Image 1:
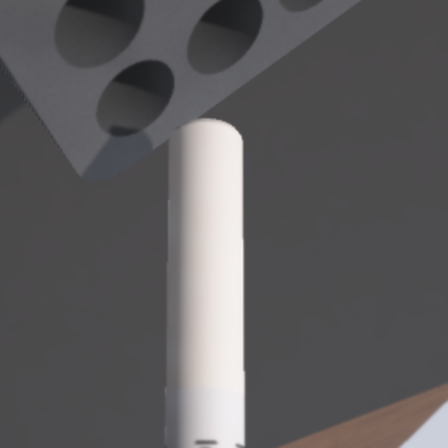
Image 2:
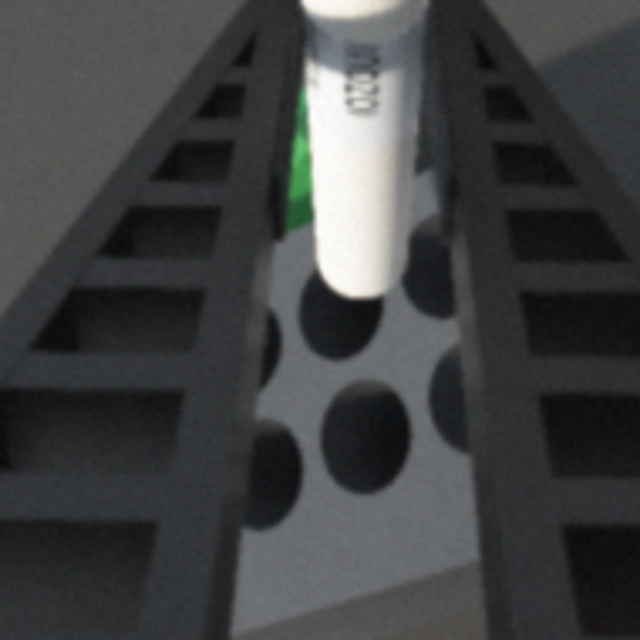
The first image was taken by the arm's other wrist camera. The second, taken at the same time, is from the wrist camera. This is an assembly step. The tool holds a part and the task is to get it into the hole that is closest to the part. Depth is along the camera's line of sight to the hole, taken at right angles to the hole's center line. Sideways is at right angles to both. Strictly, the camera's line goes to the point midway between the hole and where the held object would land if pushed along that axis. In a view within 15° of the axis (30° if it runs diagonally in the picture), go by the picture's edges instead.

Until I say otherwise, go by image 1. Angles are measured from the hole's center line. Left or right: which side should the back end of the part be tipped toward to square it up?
Right

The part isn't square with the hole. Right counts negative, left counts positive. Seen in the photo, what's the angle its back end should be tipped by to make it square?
-34°

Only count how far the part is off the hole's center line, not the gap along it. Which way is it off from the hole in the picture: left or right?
Right

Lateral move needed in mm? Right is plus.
-5.7 mm

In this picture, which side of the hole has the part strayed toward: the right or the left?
It has strayed toward the right.
